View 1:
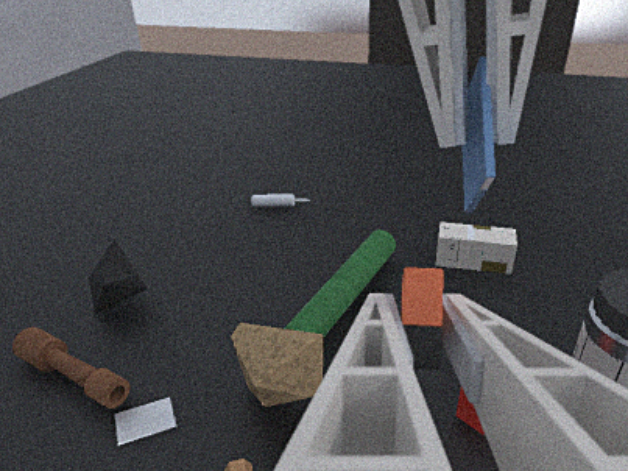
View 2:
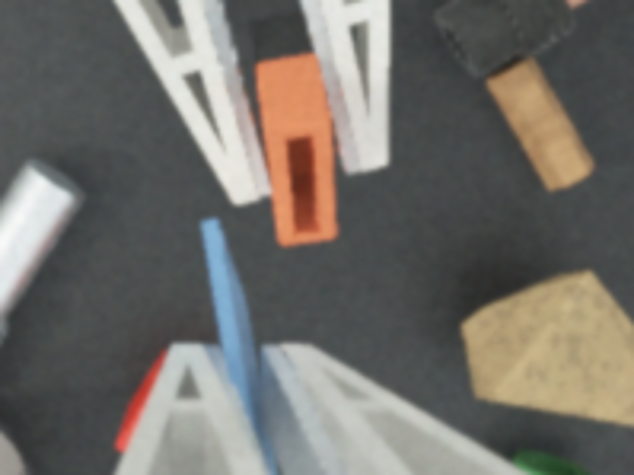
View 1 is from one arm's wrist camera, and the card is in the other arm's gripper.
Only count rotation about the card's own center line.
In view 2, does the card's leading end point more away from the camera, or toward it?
away
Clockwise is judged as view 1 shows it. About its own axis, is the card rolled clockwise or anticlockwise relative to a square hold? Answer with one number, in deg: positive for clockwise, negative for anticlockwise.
+17
